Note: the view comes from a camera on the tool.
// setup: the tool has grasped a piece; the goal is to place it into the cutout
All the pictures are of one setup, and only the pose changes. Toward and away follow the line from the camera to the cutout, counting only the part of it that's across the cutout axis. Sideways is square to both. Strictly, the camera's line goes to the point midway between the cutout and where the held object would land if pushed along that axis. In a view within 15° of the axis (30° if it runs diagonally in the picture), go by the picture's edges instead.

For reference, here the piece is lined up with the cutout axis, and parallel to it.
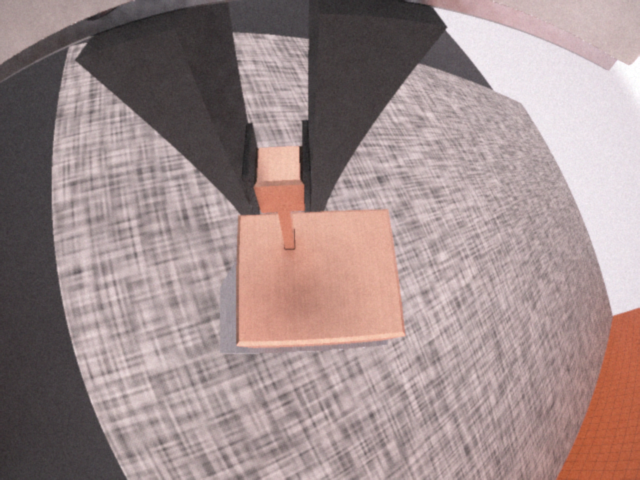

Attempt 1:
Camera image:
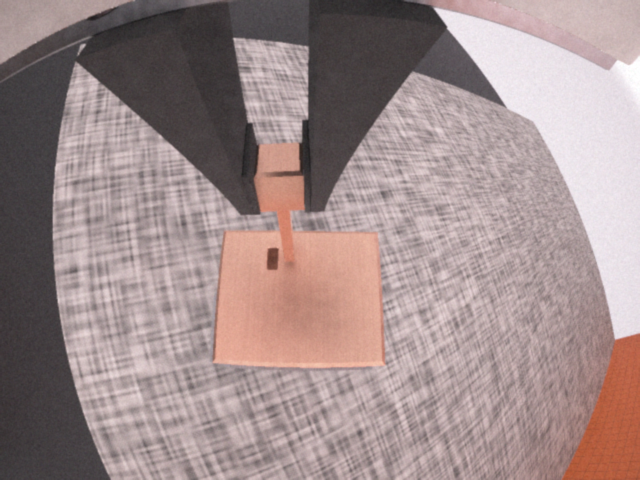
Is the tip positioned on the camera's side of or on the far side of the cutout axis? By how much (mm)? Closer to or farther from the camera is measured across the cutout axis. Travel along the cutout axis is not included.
Far side, 1 mm
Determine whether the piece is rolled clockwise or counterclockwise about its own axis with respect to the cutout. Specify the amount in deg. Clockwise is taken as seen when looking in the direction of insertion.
Counterclockwise, 3°
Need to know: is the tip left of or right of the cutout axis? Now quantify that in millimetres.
Right, 7 mm
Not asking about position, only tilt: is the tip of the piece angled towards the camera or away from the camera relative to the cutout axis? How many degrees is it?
Towards, 7°

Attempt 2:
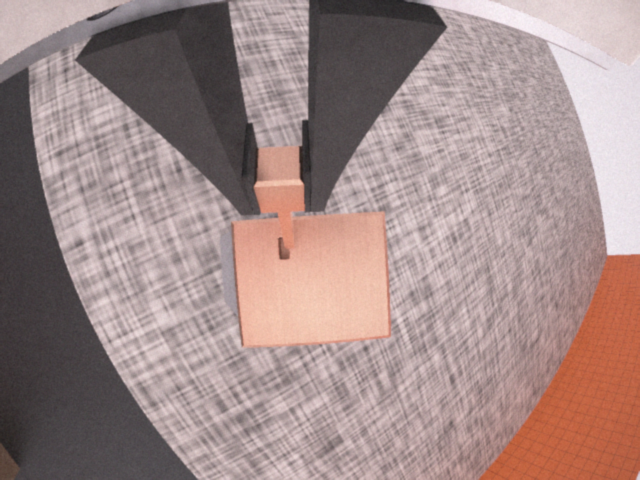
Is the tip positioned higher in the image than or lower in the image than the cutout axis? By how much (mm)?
Higher, 4 mm
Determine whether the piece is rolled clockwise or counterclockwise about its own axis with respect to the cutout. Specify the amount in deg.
Clockwise, 1°
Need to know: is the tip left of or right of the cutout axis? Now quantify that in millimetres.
Right, 3 mm
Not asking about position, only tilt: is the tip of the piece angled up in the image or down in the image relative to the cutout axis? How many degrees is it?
Down, 19°

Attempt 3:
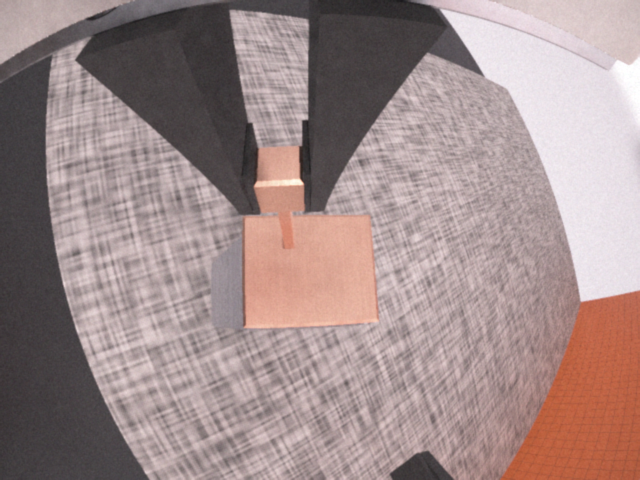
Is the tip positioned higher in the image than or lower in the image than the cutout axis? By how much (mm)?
Lower, 6 mm
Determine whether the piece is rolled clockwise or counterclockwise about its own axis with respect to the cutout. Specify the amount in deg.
0°
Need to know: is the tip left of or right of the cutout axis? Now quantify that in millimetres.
Right, 1 mm
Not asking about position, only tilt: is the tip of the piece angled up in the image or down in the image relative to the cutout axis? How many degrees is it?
Down, 7°

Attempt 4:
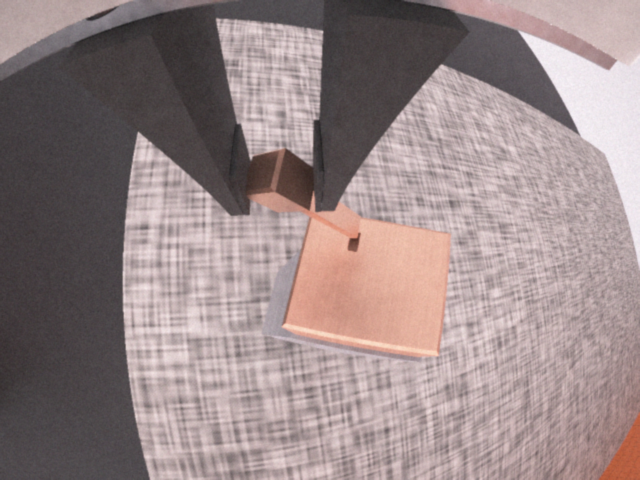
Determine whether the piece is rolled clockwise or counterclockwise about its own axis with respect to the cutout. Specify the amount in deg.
Clockwise, 1°
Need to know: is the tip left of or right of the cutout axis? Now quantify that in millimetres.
0 mm
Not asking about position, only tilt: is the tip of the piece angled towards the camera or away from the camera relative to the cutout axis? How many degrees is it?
Away, 8°

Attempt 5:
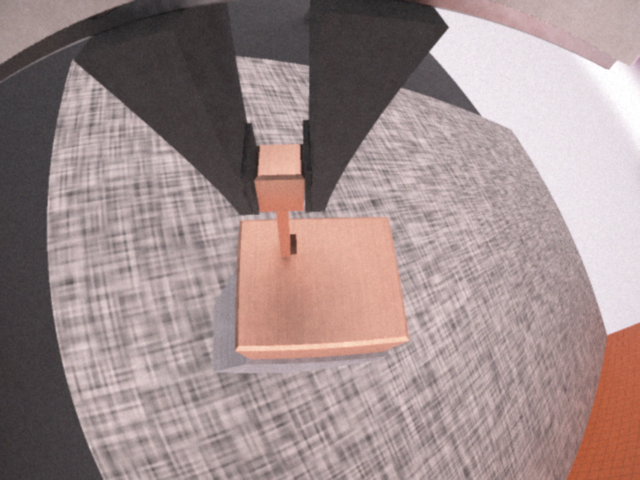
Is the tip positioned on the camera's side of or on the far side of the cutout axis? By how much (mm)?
Camera's side, 2 mm
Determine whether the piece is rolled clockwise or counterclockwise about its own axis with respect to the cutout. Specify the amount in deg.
0°
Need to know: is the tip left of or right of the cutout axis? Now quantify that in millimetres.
Left, 2 mm
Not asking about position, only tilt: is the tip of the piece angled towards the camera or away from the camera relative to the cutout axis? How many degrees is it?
0°

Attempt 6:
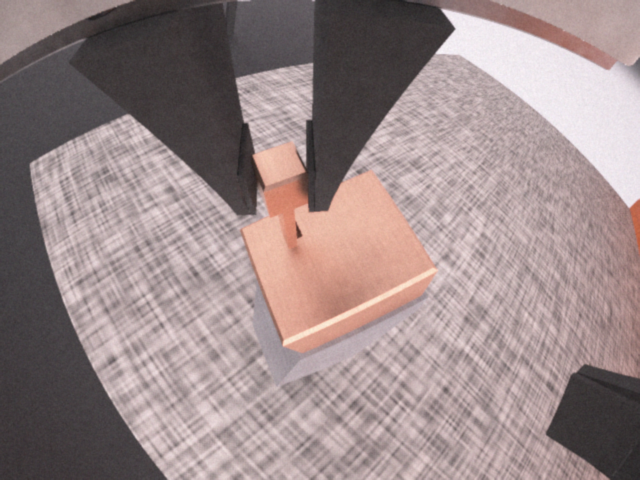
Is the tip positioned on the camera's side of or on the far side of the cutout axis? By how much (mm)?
Camera's side, 4 mm
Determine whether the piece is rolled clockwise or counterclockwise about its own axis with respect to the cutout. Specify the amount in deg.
0°
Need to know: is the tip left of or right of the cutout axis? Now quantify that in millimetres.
Left, 4 mm
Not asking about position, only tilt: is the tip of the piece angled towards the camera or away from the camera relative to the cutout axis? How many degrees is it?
Away, 8°

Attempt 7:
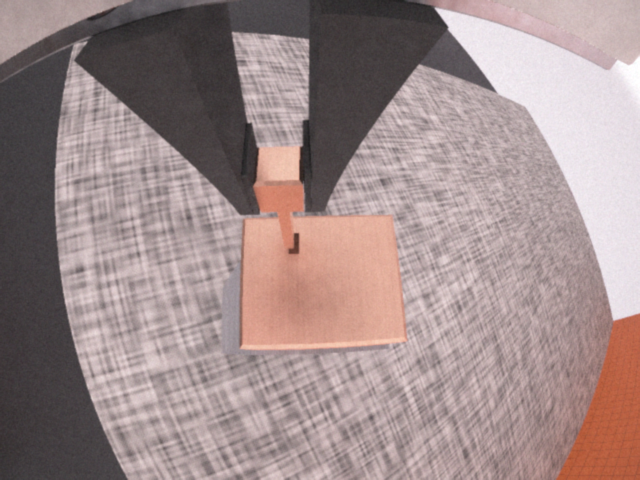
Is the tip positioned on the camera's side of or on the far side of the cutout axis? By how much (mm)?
Far side, 2 mm
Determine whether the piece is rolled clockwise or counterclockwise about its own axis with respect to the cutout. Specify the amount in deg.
Clockwise, 1°
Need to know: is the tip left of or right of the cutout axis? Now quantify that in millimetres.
Left, 2 mm
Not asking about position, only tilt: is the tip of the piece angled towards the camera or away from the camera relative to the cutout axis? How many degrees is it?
0°
